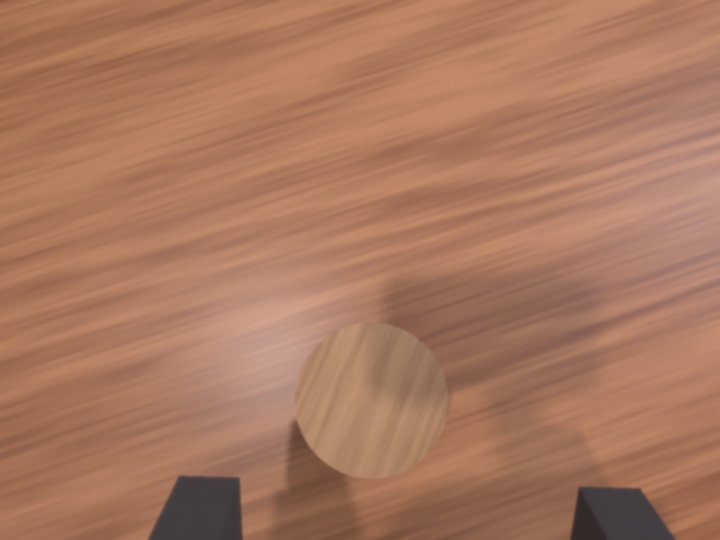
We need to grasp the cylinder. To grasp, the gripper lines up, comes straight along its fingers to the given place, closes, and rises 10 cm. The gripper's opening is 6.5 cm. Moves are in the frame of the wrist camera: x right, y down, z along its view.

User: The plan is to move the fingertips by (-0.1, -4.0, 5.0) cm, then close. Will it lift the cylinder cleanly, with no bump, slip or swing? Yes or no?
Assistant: No

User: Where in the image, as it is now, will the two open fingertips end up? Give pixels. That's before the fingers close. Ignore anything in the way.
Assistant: (277, 299) and (503, 305)
